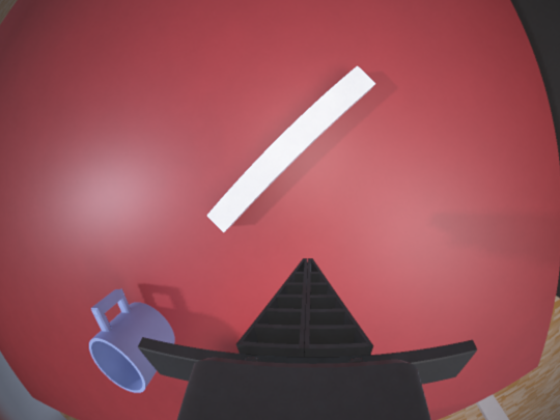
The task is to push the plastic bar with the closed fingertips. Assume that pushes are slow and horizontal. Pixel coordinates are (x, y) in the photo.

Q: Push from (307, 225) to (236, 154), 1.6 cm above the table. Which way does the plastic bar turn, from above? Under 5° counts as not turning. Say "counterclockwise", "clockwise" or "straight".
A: clockwise
